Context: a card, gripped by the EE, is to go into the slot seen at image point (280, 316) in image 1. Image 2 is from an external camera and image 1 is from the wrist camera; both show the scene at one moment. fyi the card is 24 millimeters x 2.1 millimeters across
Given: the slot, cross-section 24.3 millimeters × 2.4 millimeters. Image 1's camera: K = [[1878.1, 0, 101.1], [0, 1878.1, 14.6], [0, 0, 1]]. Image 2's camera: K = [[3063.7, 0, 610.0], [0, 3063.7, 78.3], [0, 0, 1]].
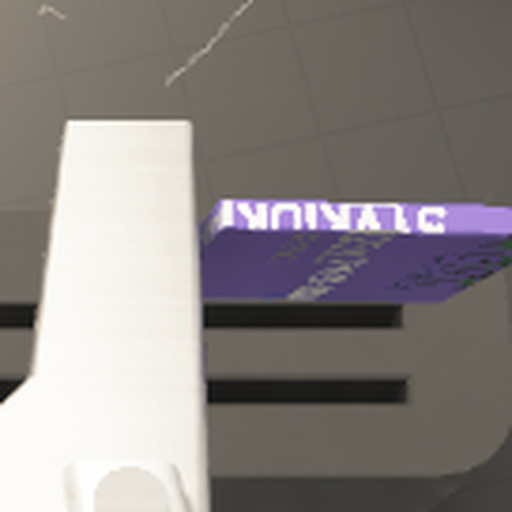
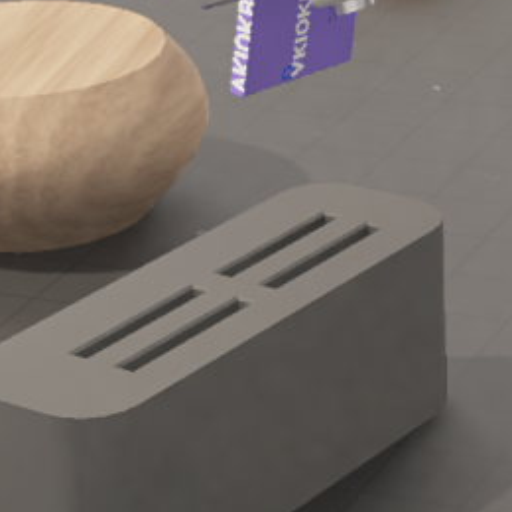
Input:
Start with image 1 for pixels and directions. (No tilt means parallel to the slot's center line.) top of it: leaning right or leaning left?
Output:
right

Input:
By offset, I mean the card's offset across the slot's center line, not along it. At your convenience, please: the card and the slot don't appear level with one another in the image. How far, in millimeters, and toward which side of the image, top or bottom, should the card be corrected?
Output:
Toward the top, 4 mm

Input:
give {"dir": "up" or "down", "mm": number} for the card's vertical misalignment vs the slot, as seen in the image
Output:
{"dir": "down", "mm": 4}

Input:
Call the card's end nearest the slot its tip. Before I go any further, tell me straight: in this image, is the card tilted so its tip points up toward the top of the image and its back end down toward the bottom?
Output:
Yes

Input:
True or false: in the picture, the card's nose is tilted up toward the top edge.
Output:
True

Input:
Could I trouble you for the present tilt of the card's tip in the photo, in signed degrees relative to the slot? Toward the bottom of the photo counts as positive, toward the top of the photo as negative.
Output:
-6°
